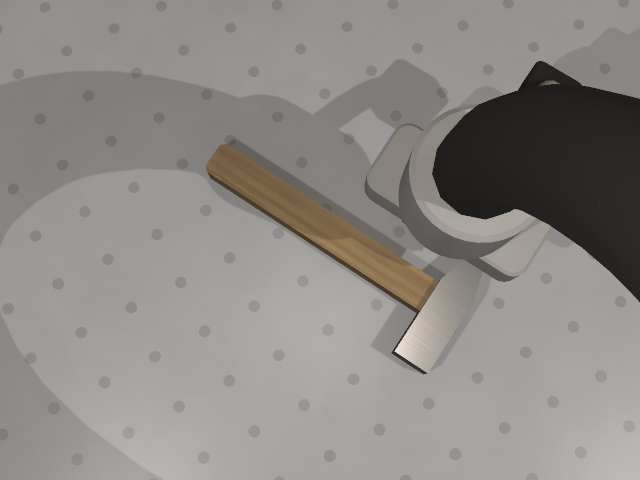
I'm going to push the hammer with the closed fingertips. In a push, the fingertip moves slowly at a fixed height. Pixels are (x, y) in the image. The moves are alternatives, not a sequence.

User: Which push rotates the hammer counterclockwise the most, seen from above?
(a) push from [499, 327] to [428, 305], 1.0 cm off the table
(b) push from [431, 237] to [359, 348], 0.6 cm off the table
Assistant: (b)

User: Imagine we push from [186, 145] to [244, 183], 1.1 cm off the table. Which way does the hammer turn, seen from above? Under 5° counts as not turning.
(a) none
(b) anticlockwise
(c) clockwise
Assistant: a

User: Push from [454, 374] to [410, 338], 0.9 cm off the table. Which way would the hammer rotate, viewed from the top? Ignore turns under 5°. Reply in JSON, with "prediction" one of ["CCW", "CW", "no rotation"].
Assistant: {"prediction": "CW"}

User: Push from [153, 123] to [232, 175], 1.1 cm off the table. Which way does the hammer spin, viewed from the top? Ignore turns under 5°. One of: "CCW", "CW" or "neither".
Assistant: neither

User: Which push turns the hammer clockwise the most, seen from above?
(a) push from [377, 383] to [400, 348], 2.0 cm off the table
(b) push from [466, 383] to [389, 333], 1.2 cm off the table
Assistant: (b)

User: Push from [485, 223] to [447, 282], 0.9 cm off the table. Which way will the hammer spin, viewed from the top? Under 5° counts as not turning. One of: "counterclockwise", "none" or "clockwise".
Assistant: clockwise

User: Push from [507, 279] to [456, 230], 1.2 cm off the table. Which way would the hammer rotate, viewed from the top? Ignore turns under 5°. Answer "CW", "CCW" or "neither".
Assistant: CCW

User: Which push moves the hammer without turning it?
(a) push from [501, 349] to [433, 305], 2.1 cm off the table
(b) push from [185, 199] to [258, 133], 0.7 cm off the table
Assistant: (a)
